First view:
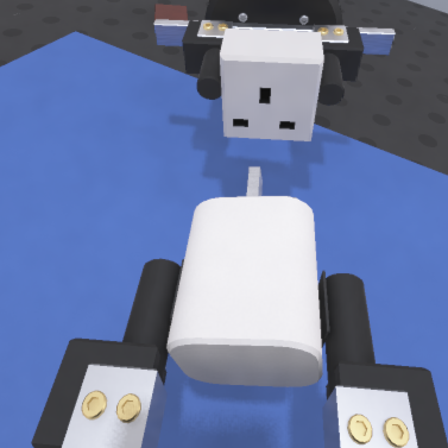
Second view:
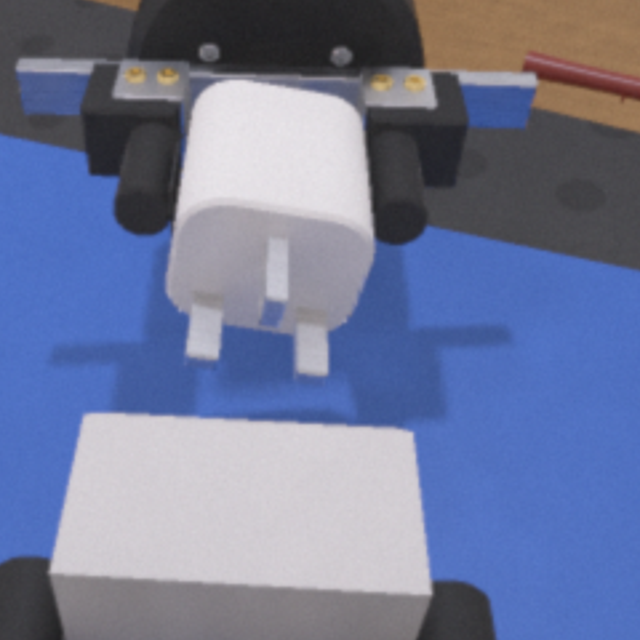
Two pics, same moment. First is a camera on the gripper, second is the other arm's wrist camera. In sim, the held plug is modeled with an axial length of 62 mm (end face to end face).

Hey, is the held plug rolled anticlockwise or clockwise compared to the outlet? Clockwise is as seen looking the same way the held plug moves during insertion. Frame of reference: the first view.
anticlockwise
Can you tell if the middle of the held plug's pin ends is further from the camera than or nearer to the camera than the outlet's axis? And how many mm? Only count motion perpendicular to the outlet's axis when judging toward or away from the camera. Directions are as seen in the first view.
further, 4.6 mm
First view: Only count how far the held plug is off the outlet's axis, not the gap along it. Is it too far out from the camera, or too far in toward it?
Too far out from the camera, 4.6 mm.
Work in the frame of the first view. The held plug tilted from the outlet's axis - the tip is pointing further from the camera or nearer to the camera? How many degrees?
0°
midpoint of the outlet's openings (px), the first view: (264, 108)
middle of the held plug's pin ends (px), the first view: (258, 185)
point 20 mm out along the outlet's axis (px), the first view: (262, 139)
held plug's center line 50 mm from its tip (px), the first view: (249, 321)
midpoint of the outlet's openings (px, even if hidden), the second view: (255, 520)
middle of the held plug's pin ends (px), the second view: (265, 340)
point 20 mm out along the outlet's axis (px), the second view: (259, 413)
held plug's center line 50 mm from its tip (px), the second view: (270, 177)
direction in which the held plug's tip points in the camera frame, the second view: [-0.05, 0.67, -0.74]
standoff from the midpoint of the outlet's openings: 40.5 mm
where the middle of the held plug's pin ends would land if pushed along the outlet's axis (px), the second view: (258, 536)
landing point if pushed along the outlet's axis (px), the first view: (263, 116)
